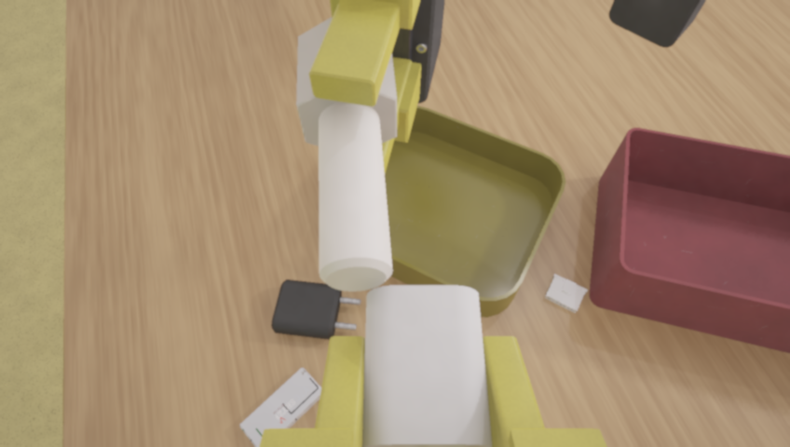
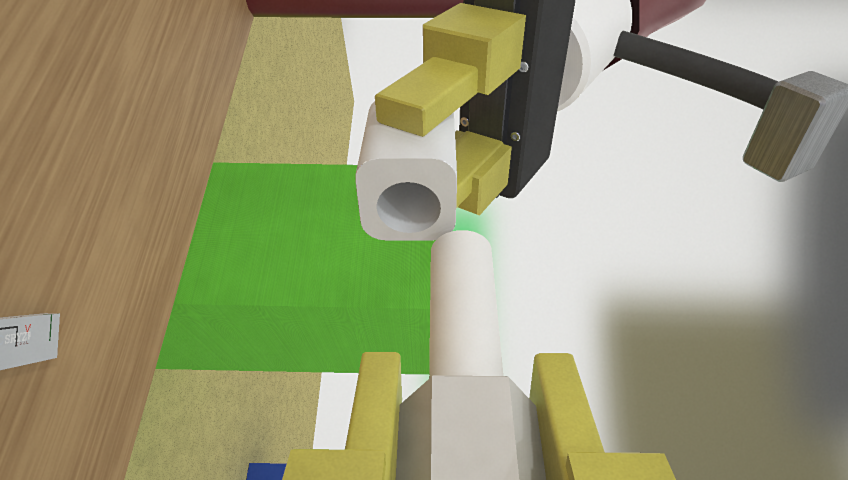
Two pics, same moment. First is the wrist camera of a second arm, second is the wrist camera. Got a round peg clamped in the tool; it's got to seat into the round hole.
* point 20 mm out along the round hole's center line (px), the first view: [411, 251]

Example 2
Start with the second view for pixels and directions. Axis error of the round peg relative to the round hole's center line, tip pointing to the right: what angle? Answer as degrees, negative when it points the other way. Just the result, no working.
0

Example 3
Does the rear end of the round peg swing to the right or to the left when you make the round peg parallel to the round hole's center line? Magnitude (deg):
0 degrees
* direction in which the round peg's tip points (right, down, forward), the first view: [0.08, 0.86, -0.50]
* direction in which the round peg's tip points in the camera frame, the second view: [0.02, -0.72, 0.69]
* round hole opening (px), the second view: [408, 208]
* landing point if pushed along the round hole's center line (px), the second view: [460, 246]
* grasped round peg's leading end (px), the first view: [356, 279]
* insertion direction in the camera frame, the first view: [0.00, 0.87, -0.50]
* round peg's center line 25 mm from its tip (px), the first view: [353, 209]
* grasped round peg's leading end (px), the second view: [460, 247]
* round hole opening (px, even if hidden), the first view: [412, 304]
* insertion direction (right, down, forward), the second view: [0.02, -0.66, 0.75]

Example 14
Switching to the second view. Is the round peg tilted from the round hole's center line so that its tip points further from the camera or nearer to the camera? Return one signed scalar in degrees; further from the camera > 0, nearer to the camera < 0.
-5

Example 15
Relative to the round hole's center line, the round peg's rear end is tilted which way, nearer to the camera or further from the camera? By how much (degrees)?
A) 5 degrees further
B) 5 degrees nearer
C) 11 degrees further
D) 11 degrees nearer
A
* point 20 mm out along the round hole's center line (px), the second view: [406, 246]
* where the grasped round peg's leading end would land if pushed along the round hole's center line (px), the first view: [356, 282]

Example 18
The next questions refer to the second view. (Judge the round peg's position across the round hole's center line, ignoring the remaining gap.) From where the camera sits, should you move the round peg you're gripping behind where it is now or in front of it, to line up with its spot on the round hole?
In front

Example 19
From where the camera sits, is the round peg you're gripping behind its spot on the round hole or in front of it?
Behind
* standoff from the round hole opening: 0.9 mm
